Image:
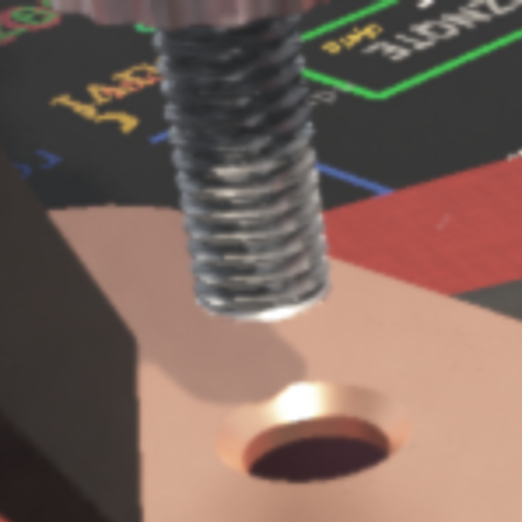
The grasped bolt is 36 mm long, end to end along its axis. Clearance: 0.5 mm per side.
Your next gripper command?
Move the grasped bolt 2.6 mm to the right and 5.0 mm nearer to the camera. Then guide it straight in.
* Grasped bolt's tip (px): (264, 294)
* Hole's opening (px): (313, 431)
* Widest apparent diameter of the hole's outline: 150 px
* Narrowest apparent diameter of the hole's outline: 74 px
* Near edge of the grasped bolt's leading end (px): (268, 324)
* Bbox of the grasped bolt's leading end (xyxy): [197, 264, 331, 325]
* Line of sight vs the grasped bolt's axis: 64.1°
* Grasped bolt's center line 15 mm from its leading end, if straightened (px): (240, 125)
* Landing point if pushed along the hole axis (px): (280, 407)
